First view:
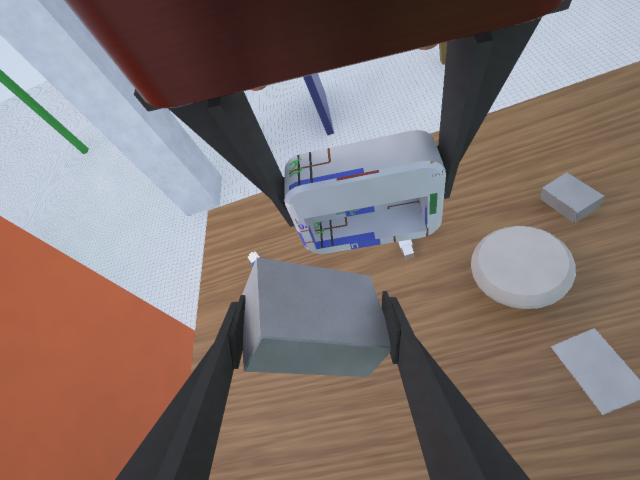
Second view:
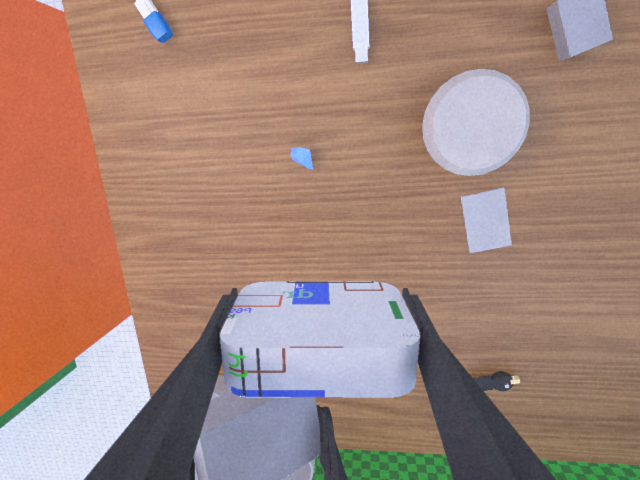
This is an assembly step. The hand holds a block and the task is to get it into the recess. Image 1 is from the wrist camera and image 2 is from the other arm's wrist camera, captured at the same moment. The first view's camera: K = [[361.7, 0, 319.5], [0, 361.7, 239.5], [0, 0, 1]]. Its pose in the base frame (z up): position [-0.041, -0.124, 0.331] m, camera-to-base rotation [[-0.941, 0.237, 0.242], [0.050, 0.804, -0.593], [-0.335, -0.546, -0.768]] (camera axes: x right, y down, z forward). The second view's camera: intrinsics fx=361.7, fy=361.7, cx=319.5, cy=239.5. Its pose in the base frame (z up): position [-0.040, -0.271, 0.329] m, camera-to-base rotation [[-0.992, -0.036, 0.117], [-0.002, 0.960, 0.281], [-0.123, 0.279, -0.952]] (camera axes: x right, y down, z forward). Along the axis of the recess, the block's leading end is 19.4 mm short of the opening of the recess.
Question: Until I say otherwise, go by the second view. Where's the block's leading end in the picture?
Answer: (250, 394)

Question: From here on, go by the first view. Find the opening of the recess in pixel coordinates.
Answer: (367, 224)

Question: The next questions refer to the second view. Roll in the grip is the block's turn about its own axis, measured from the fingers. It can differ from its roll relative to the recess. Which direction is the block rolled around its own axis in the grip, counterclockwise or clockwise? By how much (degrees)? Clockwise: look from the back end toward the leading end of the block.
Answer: 22° clockwise

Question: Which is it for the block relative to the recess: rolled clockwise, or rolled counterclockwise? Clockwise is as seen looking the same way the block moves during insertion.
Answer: clockwise

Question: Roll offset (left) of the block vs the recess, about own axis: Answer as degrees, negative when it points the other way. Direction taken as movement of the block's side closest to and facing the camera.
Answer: -36

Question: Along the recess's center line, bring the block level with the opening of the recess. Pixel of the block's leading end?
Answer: (246, 345)

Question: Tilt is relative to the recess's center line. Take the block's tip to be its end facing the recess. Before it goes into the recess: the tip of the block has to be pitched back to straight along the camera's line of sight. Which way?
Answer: Toward the lens

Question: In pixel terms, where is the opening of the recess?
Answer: (318, 346)

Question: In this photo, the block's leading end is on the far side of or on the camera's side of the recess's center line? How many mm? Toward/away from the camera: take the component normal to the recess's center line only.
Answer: 3.5 mm to the far side

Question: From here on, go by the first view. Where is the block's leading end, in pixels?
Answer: (307, 283)

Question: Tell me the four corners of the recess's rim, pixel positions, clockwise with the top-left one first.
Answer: (303, 218), (428, 195), (427, 230), (316, 249)

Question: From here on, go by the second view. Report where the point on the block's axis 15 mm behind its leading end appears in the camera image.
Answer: (257, 435)

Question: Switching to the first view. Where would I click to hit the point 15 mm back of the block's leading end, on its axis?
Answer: (313, 319)

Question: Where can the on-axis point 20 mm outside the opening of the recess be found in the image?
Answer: (375, 272)

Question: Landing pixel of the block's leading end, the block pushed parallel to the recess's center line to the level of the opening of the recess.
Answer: (305, 237)
